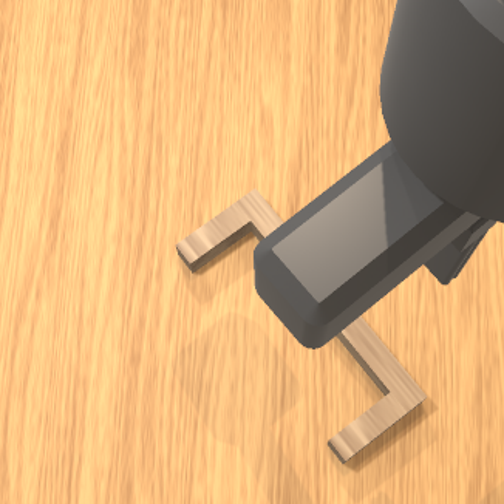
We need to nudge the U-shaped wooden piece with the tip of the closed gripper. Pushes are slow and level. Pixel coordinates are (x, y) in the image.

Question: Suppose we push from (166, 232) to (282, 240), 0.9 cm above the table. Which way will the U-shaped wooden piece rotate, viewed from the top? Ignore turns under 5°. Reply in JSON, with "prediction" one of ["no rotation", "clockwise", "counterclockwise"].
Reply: {"prediction": "clockwise"}

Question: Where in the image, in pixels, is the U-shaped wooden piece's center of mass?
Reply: (313, 311)
